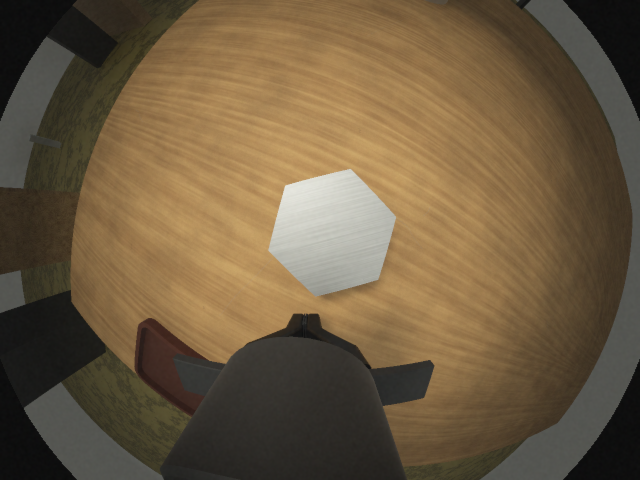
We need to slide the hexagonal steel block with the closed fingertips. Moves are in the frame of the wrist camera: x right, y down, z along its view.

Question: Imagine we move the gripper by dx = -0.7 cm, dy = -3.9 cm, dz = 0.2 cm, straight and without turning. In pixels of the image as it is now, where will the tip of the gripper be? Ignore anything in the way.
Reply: (295, 273)

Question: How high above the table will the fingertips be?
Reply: 1.3 cm

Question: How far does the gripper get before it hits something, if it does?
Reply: About 1.8 cm

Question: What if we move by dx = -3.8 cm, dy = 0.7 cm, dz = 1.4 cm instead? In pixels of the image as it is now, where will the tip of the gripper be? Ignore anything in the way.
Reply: (260, 325)
